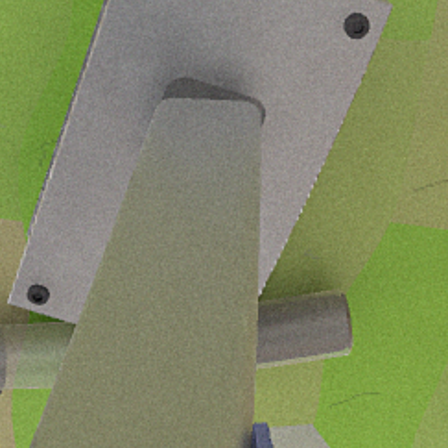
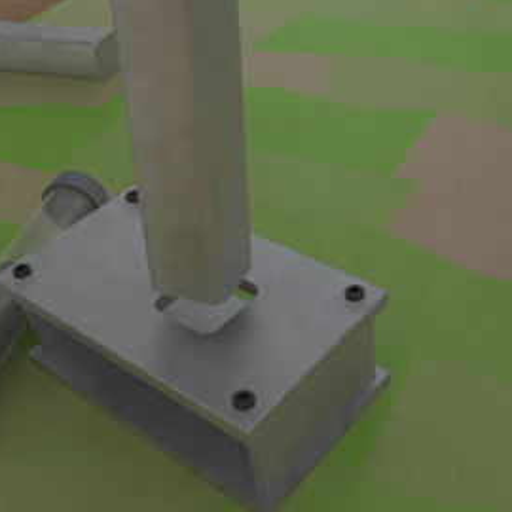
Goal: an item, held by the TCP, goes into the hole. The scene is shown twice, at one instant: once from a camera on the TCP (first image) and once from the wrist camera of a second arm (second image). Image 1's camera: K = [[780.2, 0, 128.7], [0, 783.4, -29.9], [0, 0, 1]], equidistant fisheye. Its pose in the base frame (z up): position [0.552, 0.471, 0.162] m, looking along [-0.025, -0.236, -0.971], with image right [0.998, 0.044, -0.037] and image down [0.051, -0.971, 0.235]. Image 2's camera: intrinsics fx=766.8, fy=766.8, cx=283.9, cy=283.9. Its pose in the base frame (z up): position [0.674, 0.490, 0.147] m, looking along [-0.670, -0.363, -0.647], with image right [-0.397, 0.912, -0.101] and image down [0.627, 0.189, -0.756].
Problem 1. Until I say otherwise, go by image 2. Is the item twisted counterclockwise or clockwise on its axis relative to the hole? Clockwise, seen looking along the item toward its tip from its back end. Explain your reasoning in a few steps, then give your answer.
Across its tip, its midline runs from (167, 270) to (238, 285)
Matched to the hole, that would run from (175, 264) to (231, 291)
So it's rolled about 18° counterclockwise
Final answer: Counterclockwise
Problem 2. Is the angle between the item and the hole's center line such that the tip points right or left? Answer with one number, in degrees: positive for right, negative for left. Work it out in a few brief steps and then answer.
Tip at (202, 277)
50 mm back along its center line: (181, 59)
If it were straight, that would be at (156, 70)
The difference has a component of 27.4 px right
At about 5.38 px/mm, that's 27.4 / 5.38 = 5.1 mm
Its back end leans asin(5.1 / 50) = 6° that way, so its tip points left
Final answer: -6
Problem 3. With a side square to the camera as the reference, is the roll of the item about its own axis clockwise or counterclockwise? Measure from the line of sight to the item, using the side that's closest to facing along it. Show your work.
Across its tip, its midline runs from (167, 270) to (238, 285)
Square to the camera, that would run from (162, 281) to (241, 273)
So it's rolled about 29° clockwise
Final answer: Clockwise
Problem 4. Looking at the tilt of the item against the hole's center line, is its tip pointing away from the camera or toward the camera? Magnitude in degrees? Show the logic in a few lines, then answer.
If it were straight, the item would be seen about 51° from end-on
It's seen about 56° from end-on
Its back end leans 56 - 51 = 5° away from the camera, so its tip points toward the camera
Final answer: Toward, 5°
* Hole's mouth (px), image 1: (204, 133)
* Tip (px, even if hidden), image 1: (206, 147)
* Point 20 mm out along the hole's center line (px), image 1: (210, 186)
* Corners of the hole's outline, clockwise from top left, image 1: (172, 72), (271, 103), (233, 190), (138, 162)
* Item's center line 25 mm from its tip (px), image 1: (194, 215)
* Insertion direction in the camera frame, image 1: [0.04, -0.23, 0.97]
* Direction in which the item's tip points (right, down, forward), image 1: [0.16, -0.19, 0.97]
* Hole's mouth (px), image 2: (206, 297)
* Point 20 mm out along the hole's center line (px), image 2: (191, 227)
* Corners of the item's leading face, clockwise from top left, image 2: (185, 250), (254, 264), (221, 307), (148, 291)
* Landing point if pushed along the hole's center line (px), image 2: (206, 297)
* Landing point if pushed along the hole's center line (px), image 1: (204, 132)
